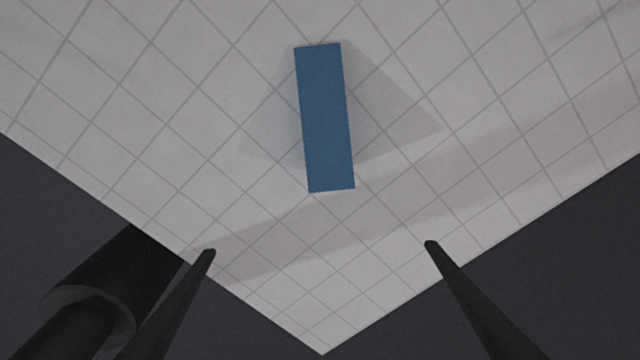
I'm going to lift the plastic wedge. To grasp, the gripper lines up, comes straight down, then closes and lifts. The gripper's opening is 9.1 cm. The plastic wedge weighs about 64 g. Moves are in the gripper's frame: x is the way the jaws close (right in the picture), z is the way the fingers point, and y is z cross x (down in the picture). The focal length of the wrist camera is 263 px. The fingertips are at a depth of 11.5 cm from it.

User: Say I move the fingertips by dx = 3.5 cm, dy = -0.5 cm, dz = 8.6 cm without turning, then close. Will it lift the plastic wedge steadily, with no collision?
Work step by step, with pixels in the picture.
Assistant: Open fingertips: (303, 168) and (427, 164)
Their height above the table: 2.7 cm
Way in: clear.
The fingers overlap it by 1.2 cm from their tips.
Width at the pads: 3.5 cm
Once gripped, the pads press on it about 20° from head-on.
Weight: about 64 g
Center of mass: (325, 134), 2.2 cm horizontally from the middle of where it's gripped
The pads can hold that.
Answer: Yes.

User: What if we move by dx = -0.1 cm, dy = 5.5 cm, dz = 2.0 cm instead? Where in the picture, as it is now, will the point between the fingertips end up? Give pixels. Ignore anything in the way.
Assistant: (321, 303)

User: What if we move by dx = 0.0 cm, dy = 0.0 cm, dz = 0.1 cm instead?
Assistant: (320, 245)

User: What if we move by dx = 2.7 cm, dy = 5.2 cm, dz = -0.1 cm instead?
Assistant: (375, 329)

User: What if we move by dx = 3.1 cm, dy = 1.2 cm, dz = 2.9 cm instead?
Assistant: (375, 231)

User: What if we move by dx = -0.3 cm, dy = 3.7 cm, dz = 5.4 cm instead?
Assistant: (315, 242)

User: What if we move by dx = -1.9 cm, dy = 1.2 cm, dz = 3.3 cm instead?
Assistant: (286, 230)

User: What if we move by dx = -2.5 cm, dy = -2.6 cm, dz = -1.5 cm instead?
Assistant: (247, 216)

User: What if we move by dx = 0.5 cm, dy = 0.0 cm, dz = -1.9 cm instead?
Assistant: (334, 278)
